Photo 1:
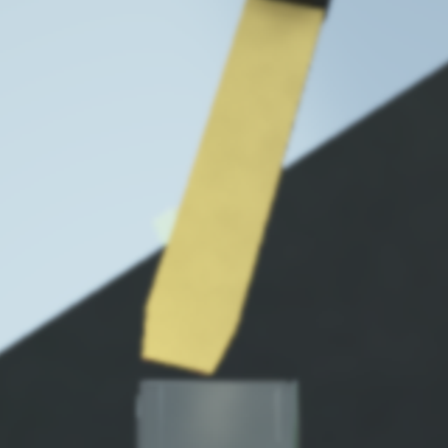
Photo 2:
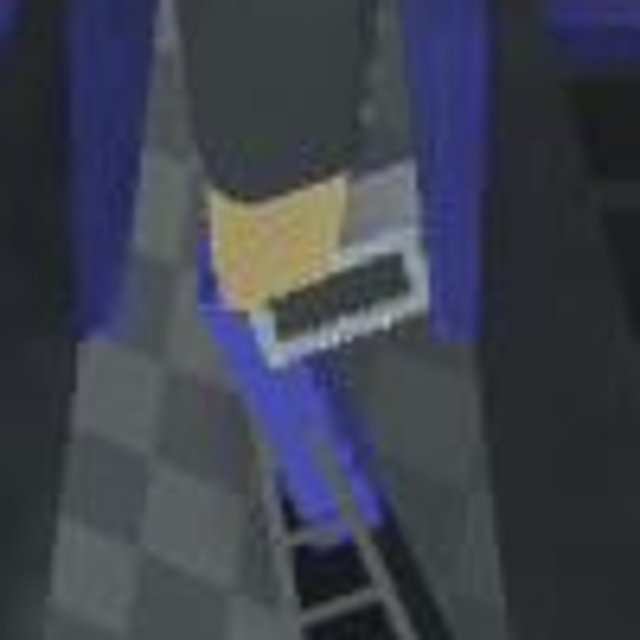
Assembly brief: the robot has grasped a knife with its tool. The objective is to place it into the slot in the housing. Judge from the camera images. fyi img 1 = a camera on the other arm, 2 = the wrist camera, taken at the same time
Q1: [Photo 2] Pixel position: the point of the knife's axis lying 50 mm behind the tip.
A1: (277, 193)

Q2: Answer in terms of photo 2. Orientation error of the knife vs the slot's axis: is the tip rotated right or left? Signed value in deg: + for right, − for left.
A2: -5

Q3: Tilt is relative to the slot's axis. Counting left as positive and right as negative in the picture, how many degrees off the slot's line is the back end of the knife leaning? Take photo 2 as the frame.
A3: -5°

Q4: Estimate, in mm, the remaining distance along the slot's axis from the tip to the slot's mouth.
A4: 3.2 mm

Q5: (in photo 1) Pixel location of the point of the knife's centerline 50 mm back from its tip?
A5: (256, 103)

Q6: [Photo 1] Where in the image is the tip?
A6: (177, 366)

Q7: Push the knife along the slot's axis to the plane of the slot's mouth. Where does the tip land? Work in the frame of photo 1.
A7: (177, 388)

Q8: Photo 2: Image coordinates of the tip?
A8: (277, 291)

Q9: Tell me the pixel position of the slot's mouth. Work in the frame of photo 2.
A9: (338, 295)

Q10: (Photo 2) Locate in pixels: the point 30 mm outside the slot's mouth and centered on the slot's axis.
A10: (317, 365)

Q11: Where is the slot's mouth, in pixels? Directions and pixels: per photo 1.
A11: (218, 385)

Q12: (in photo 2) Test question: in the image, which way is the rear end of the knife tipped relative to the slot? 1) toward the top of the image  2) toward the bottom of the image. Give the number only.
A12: 1

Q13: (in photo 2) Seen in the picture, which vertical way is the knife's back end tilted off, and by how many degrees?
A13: Up, 24°

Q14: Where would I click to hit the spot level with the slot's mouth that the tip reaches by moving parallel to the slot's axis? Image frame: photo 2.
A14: (280, 285)
